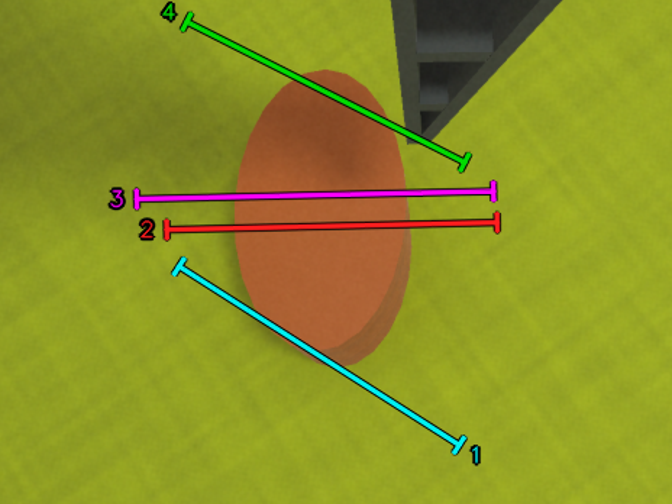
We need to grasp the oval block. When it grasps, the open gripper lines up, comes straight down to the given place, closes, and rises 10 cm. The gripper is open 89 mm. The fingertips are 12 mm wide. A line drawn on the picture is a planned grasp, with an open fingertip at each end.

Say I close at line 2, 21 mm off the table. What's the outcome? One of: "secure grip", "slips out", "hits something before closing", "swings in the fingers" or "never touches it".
secure grip
